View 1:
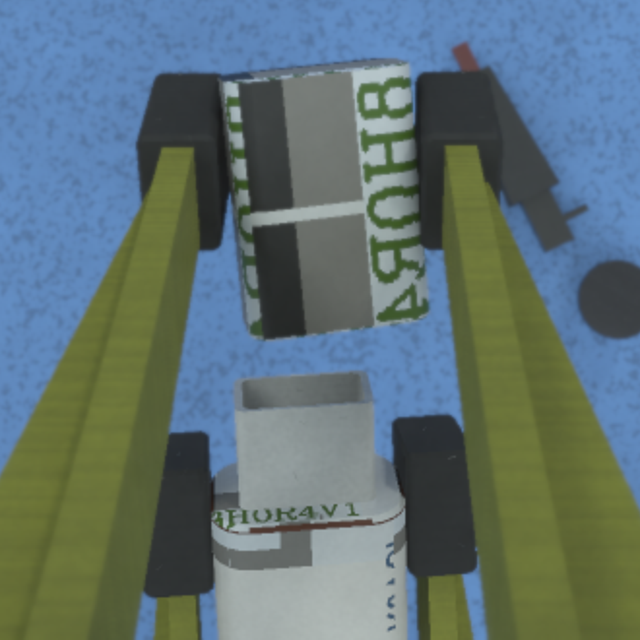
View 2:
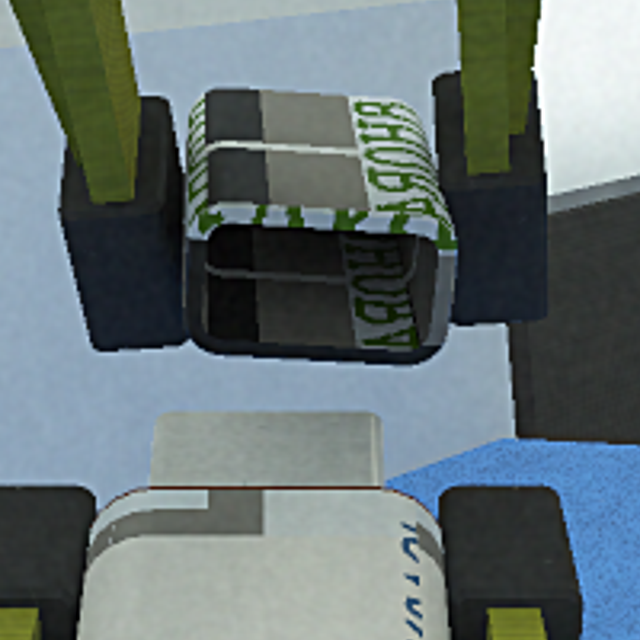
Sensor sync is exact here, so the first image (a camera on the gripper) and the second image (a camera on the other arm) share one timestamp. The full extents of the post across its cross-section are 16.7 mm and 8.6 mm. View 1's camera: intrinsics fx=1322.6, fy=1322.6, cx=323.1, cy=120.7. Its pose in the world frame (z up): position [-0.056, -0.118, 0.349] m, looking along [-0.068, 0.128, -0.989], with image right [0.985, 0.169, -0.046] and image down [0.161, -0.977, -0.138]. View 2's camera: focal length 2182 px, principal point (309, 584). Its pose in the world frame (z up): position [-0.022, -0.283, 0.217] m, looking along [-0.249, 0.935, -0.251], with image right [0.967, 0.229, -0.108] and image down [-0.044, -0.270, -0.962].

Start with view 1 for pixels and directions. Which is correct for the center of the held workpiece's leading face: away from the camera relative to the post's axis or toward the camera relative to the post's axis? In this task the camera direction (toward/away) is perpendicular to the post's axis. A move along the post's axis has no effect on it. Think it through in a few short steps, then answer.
View 1: leading end at (335, 317), post at (302, 390)
View 2: leading end at (319, 287), post at (269, 459)
Let g be the gap along the axis, d the offset away from view 1's camera, and s the offset to the right in view 1
s ≈ 4.2 mm
In view 1 it looks 8.0 mm out along the axis: 0.88 g + 0.47 d - 0.01 s = 8.0
In view 2 it looks 13.2 mm out along the axis: 0.59 g - 0.81 d + 0.08 s = 13.2
Solving: g = 12.7 mm, d = -6.6 mm
=> toward
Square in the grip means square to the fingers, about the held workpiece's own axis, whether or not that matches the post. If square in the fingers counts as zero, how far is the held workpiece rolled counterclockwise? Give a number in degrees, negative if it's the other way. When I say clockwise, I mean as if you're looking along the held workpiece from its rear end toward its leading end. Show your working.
Across its leading end, its midline runs from (246, 329) to (423, 305)
Square in the fingers, that would run from (245, 324) to (425, 309)
So it's rolled about 10° counterclockwise
=> 10
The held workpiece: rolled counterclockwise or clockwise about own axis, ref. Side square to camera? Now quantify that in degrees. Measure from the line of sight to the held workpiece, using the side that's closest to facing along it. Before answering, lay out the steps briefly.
Across its leading end, its midline runs from (246, 329) to (423, 305)
Square to the camera, that would run from (245, 325) to (425, 308)
So it's rolled about 8° counterclockwise
=> counterclockwise, 8°
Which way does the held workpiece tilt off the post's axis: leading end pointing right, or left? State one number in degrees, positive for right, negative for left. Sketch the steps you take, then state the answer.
Leading end at (335, 317)
20 mm back along its center line: (319, 144)
If it were straight, that would be at (330, 150)
The difference has a component of 10.3 px left
At about 9.01 px/mm, that's 10.3 / 9.01 = 1.1 mm
Its rear end leans asin(1.1 / 20) = 3° that way, so its leading end points right
=> 3
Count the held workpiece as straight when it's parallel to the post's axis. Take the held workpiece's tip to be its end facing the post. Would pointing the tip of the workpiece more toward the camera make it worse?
Yes
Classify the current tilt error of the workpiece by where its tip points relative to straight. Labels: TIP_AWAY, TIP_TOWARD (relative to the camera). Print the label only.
TIP_TOWARD
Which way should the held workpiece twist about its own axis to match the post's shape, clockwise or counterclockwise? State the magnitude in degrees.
clockwise, 5°
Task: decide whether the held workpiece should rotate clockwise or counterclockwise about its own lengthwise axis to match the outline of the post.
clockwise
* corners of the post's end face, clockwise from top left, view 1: (233, 378), (366, 369), (374, 402), (234, 412)
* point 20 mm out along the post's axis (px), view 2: (272, 314)
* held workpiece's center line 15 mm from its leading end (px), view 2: (310, 217)
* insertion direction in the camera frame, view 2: [0.00, 0.63, -0.77]
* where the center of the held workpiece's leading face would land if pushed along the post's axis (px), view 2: (320, 380)
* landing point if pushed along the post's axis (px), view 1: (338, 416)
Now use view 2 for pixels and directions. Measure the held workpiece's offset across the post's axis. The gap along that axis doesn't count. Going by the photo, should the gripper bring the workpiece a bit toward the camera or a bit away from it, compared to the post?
A bit away from the camera, 7.0 mm.
